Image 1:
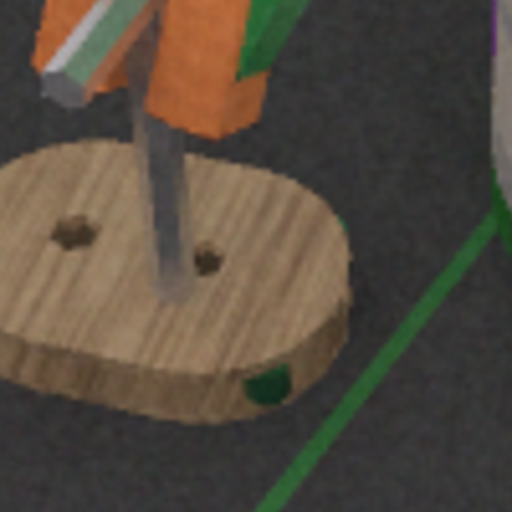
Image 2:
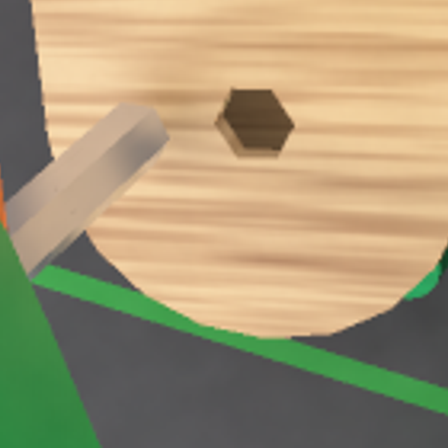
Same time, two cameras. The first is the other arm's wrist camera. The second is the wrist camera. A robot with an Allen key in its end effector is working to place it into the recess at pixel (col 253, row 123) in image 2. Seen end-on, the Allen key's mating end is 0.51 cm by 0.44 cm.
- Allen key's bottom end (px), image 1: (174, 291)
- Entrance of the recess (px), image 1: (201, 258)
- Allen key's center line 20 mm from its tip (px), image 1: (161, 159)
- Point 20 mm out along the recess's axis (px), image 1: (189, 124)
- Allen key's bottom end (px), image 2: (138, 132)
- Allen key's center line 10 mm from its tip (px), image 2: (78, 186)
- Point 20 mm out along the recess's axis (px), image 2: (148, 235)
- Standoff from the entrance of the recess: 2.6 mm
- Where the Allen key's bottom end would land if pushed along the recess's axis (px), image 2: (152, 119)
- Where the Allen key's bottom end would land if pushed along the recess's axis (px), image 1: (175, 308)
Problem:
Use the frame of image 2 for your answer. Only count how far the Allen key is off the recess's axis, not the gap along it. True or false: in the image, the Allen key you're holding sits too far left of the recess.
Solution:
True
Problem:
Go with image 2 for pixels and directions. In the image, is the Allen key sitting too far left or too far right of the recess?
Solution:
Left
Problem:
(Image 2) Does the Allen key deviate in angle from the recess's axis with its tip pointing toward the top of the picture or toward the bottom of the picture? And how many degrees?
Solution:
1° up
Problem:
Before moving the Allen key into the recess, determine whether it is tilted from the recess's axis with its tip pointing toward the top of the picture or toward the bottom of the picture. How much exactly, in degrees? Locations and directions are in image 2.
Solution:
1° up
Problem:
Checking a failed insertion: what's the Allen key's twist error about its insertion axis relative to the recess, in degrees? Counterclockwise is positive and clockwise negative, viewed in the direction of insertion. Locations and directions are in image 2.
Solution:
-7°
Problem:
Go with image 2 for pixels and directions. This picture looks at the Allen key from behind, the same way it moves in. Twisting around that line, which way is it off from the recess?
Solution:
Clockwise.
